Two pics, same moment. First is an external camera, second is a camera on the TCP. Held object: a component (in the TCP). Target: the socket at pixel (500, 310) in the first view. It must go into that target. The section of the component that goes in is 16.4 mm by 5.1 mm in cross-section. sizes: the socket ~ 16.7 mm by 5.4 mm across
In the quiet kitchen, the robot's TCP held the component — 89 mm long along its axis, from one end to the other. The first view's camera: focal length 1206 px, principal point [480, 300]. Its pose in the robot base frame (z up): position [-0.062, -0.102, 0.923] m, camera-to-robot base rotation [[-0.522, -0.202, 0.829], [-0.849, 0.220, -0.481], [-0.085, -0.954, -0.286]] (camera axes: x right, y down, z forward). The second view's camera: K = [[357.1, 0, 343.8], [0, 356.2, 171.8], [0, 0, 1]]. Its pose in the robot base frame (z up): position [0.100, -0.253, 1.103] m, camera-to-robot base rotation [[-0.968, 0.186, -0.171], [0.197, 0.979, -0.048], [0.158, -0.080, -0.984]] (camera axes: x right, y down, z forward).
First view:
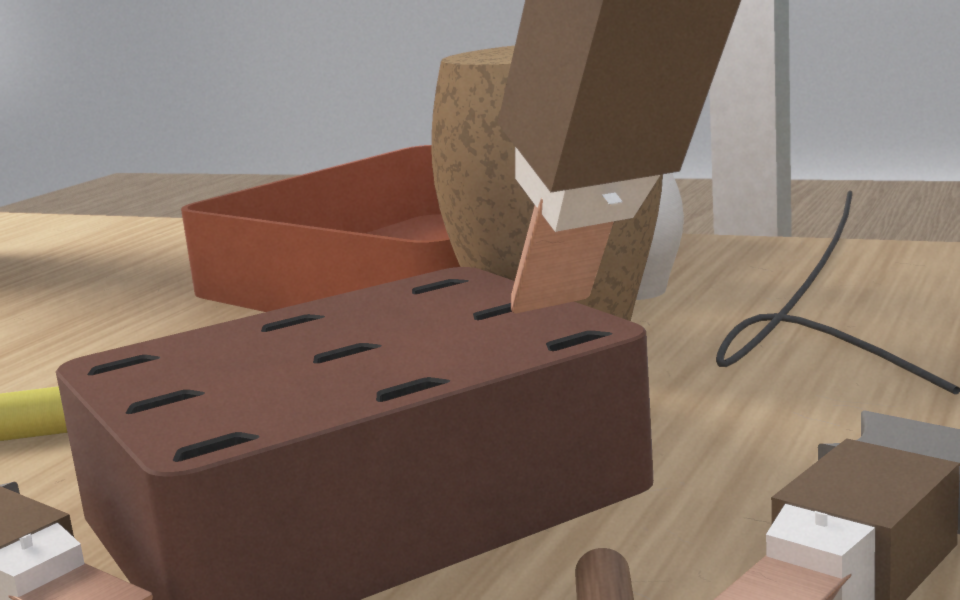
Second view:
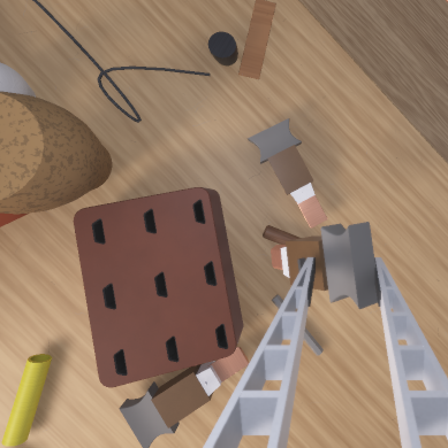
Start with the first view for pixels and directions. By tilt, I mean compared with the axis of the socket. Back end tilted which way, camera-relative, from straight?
Toward the camera.
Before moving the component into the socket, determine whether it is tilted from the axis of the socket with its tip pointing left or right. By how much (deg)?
left, 15 deg
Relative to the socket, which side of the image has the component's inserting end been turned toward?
Left
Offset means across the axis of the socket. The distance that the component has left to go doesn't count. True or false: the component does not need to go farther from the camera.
False
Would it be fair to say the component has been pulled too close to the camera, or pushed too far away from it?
pulled
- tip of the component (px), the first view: [545, 297]
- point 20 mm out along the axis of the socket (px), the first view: [494, 236]
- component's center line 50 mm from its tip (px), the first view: [613, 62]
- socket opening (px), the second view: [149, 221]
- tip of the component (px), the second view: [274, 257]
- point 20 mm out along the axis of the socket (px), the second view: [138, 223]
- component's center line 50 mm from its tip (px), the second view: [317, 260]
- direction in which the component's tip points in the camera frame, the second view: [-0.62, 0.15, 0.77]
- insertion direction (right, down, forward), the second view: [-0.16, 0.08, 0.98]
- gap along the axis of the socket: 29.8 mm
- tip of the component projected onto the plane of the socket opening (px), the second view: [276, 251]
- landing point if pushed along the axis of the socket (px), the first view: [556, 447]
